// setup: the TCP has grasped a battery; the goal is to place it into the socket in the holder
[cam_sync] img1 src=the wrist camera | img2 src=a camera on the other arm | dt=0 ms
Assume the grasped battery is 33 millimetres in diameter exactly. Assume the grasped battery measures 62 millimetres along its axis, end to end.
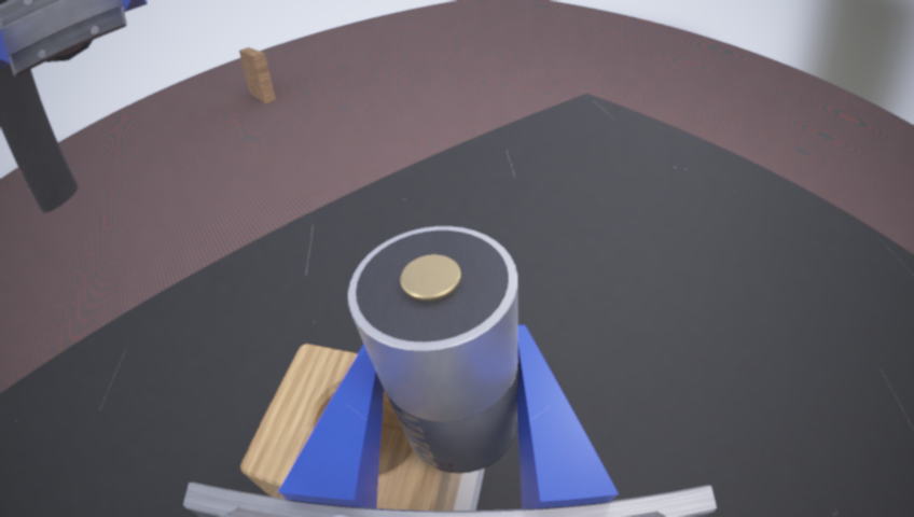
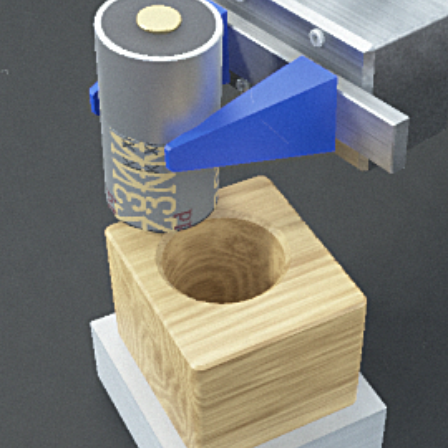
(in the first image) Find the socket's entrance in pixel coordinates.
(365, 423)

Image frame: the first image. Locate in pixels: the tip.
(461, 422)

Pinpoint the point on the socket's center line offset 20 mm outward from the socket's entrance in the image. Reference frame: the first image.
(349, 389)

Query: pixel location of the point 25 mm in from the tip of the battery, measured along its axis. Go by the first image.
(451, 379)

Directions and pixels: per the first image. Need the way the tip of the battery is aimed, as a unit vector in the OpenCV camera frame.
[0.10, 0.73, 0.67]

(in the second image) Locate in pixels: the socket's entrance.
(223, 254)

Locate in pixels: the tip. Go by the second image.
(162, 195)

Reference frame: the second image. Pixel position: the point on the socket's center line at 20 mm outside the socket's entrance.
(222, 202)

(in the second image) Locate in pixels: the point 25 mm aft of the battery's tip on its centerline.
(161, 129)

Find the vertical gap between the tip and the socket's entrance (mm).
2 mm

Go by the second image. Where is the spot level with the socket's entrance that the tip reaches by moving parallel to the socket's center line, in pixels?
(162, 200)

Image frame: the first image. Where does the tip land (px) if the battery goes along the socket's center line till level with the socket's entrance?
(461, 425)

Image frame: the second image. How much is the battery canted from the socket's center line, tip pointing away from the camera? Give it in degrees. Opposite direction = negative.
1

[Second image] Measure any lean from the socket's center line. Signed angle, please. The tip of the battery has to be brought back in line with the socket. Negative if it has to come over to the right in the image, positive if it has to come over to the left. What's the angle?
-2°

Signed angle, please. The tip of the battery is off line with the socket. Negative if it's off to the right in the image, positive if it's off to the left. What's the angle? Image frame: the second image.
2°

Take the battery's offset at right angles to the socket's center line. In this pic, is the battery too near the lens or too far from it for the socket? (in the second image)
Too far

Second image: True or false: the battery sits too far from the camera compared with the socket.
True

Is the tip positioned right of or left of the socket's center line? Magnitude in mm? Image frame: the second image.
left, 17 mm

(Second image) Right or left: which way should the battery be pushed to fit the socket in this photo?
It should be pushed to the right.
